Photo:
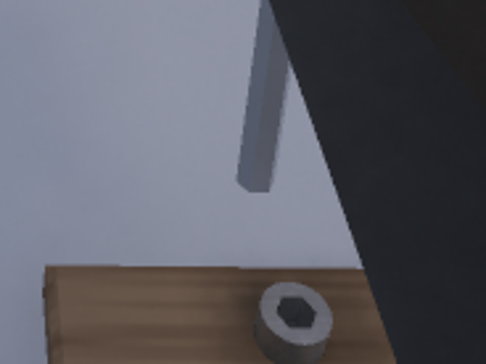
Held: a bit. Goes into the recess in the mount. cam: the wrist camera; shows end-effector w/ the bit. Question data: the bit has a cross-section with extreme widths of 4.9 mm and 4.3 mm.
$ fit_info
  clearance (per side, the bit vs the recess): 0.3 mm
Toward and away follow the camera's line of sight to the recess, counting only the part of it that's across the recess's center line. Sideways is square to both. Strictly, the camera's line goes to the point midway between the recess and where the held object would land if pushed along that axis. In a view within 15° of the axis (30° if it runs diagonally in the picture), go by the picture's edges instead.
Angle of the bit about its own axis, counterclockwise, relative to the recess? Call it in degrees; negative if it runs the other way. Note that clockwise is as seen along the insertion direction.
1

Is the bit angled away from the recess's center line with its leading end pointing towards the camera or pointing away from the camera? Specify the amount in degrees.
towards, 7°

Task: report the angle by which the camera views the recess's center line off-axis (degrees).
36°

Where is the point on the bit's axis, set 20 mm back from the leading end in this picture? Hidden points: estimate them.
[273, 57]

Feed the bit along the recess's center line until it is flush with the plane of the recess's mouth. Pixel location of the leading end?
[228, 289]

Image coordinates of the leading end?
[255, 182]

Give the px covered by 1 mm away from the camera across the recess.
6.1

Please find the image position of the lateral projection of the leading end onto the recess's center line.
[328, 205]
